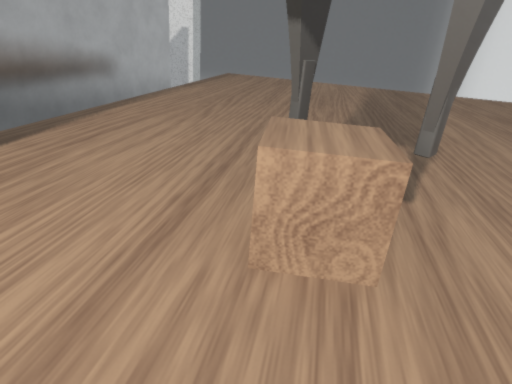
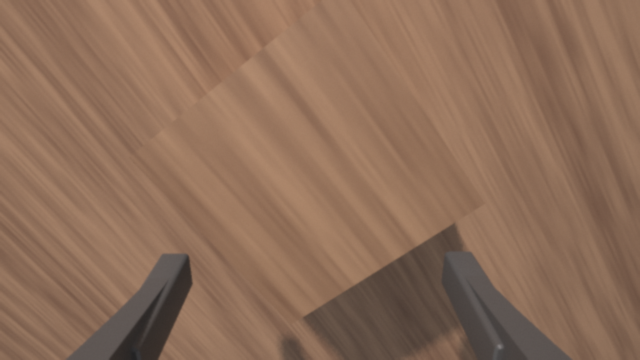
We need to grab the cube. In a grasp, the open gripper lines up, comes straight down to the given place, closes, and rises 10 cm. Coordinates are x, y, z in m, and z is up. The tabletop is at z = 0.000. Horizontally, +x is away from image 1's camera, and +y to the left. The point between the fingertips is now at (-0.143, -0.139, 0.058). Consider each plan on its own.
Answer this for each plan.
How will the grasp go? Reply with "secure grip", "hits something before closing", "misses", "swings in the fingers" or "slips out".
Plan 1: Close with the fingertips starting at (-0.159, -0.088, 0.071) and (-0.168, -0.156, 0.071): misses
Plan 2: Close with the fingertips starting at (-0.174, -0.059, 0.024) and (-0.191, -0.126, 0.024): hits something before closing
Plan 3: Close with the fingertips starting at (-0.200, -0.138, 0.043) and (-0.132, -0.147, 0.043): secure grip
